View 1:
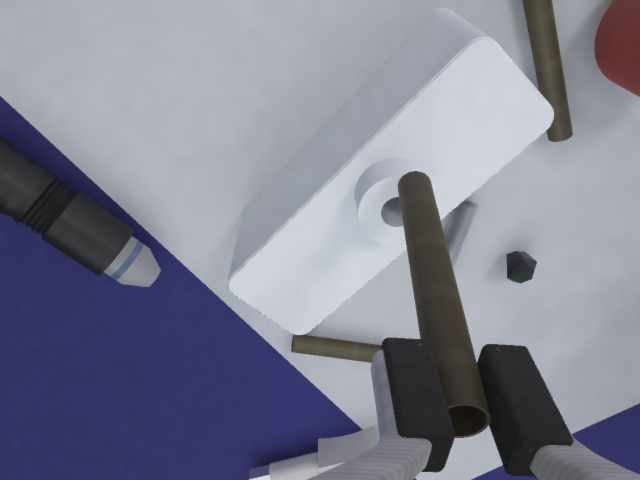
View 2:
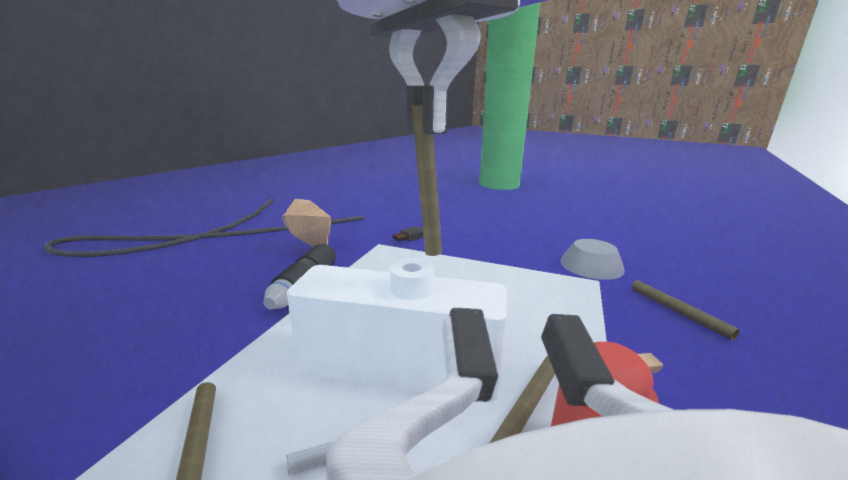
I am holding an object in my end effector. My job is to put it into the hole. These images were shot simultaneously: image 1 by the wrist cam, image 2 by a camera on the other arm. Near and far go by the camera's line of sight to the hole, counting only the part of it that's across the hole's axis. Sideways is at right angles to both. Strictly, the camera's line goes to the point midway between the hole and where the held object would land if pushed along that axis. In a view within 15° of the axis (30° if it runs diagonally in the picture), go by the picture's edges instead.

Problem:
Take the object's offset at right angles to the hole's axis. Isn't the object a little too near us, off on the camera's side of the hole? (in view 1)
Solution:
Yes
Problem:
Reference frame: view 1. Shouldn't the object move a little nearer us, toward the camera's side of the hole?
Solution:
No
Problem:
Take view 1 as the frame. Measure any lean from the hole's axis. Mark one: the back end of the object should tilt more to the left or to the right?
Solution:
right
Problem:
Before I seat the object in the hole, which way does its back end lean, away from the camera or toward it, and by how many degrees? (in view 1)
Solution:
Away from the camera, by 3 degrees.
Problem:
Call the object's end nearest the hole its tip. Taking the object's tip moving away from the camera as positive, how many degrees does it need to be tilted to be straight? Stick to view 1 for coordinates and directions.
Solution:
3°
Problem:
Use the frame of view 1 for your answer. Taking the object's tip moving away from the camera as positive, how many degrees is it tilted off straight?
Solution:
-3°
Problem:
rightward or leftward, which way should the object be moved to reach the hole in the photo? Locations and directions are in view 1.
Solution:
leftward
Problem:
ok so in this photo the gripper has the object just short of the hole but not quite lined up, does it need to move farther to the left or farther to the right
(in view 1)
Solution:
farther to the left
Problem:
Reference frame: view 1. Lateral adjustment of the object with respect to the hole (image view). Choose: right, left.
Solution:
Left
